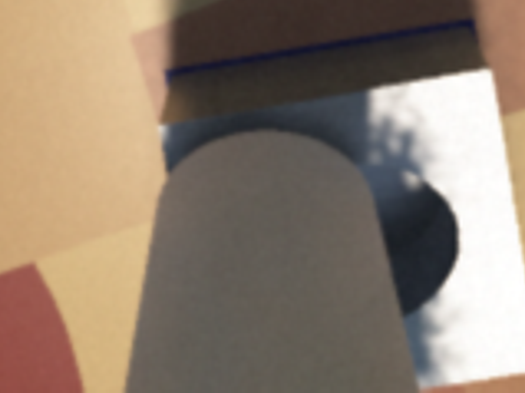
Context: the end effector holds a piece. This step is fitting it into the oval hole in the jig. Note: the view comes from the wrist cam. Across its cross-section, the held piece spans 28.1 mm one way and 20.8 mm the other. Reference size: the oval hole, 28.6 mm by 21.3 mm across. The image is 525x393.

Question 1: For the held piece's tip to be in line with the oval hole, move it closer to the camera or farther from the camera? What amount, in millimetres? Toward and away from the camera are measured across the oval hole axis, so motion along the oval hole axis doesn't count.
Farther, 6.1 mm
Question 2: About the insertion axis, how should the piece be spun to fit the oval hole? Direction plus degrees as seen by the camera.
CCW 10°
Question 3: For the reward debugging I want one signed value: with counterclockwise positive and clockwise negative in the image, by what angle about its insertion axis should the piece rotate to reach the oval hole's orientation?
10°
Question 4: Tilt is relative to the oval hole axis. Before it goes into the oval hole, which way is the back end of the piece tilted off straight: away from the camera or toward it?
The back end is tilted 2° toward the camera.
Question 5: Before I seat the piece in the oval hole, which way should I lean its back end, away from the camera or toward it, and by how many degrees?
Away from the camera, by 2 degrees.
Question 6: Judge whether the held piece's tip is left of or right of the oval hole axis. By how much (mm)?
Left, 11.0 mm
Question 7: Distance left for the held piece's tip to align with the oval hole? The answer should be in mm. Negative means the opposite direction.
-11.0
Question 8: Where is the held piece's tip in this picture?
(265, 214)
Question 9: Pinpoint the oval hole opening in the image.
(352, 247)
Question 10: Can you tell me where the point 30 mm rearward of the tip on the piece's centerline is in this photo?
(269, 338)
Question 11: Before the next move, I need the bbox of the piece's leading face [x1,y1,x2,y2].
[156, 131, 373, 297]
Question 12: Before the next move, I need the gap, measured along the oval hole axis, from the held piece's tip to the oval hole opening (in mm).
2.6 mm
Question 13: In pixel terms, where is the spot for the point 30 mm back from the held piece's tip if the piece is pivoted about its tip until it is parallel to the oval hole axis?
(261, 349)
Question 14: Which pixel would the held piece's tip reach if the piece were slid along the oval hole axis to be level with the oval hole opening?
(265, 204)
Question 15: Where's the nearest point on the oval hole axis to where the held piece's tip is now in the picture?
(353, 258)
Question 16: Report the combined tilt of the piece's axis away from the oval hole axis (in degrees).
3 degrees
